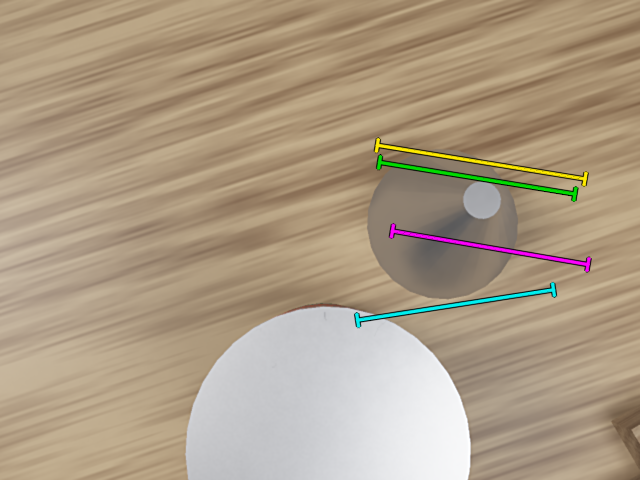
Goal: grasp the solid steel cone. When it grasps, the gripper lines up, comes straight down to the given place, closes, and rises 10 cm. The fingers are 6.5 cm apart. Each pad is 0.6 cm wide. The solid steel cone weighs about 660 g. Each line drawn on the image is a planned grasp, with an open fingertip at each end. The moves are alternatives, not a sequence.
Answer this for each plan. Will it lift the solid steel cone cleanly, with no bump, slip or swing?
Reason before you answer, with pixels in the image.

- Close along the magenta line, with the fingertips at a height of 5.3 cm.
Open fingertips: (392, 231) and (587, 264)
Way in: clear.
The fingers overlap it by 1.0 cm from their tips.
They only catch its edge, so the first finger pushes it aside.
Answer: No.

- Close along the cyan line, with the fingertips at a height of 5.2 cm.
Open fingertips: (357, 320) and (553, 289)
Way in: a finger hits the can at (373, 339).
Answer: No.
